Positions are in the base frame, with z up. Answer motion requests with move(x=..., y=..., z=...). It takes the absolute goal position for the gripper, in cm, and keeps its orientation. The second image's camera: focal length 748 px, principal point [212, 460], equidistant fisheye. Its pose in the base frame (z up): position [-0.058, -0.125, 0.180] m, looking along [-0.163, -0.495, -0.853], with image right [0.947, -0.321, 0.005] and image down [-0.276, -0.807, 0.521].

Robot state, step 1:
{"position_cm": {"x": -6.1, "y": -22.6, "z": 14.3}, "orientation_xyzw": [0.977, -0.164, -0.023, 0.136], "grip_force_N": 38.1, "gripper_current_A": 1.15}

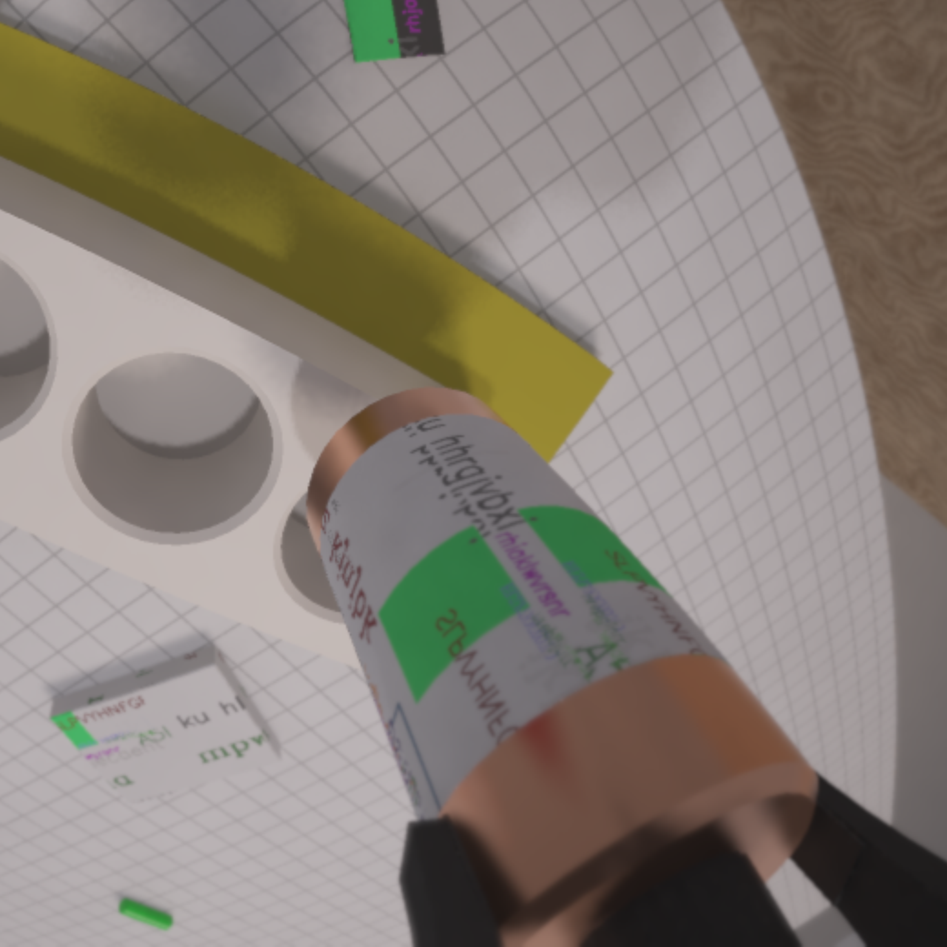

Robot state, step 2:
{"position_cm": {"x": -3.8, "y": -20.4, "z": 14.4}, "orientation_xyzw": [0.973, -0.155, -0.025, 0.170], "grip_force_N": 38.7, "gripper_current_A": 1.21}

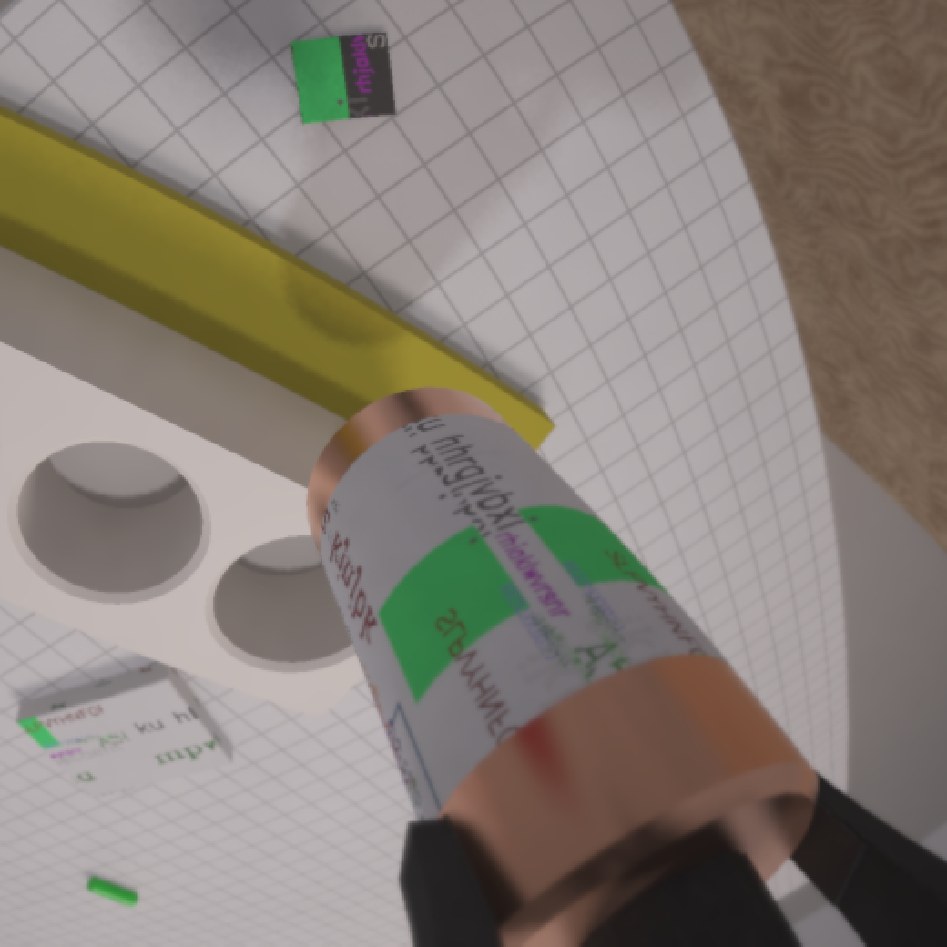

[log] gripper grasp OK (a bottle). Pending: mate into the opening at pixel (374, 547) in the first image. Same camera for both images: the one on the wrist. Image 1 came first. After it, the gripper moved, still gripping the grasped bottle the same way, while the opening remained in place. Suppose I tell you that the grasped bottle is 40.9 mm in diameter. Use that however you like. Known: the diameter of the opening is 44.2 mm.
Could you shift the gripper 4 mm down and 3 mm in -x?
move(x=-4.1, y=-20.4, z=14.0)
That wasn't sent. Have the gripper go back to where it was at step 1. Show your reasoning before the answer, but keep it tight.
Now at {"x": -3.8, "y": -20.4, "z": 14.4}
Move by {"x": -2.3, "y": -2.2, "z": -0.1}
x: -3.8 - 2.3 = -6.1
y: -20.4 - 2.2 = -22.6
z: 14.4 - 0.1 = 14.3
Final answer: move(x=-6.1, y=-22.6, z=14.3)
